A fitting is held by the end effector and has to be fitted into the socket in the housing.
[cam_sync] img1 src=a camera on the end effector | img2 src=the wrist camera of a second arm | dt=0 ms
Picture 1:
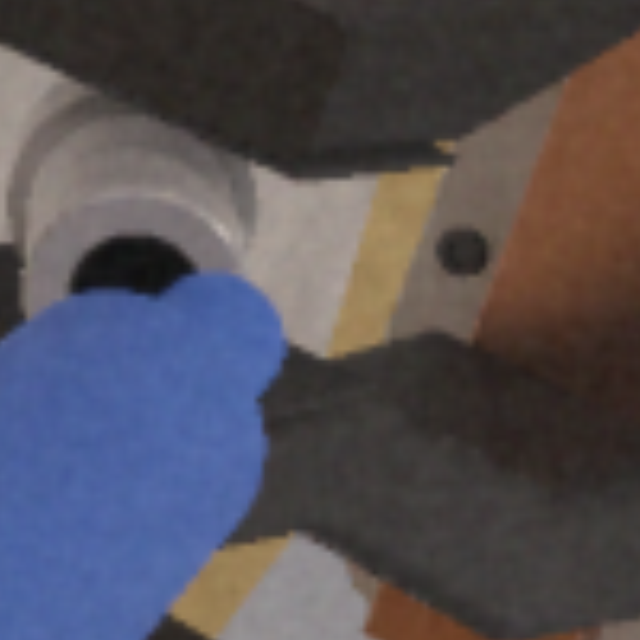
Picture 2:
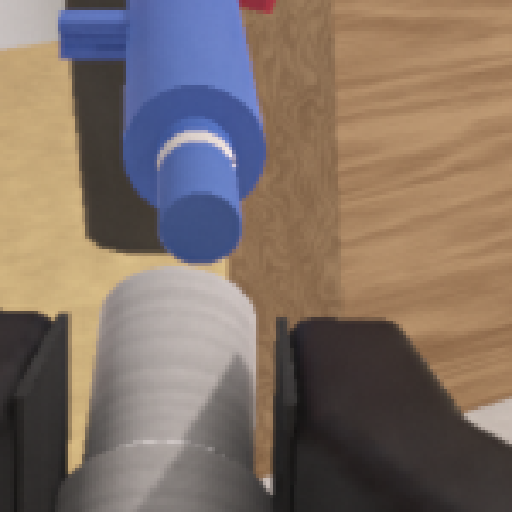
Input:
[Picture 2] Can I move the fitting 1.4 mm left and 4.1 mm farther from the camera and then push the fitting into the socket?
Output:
No. Tilt the fitting's rear end 3° right and 18° closer to the camera, pivoting on its tip. Then make that move, and push it straight in.
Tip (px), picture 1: (220, 333)
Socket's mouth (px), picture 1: (136, 299)
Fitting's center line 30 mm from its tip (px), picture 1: (36, 512)
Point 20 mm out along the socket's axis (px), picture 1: (143, 420)
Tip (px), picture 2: (200, 229)
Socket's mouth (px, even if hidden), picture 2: (178, 319)
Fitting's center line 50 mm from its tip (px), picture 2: (186, 45)
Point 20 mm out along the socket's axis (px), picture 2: (188, 164)
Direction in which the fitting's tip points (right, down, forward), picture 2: [0.10, 0.45, -0.89]
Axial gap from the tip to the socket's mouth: 6.7 mm
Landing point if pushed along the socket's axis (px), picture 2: (197, 285)
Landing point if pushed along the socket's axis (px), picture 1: (214, 296)
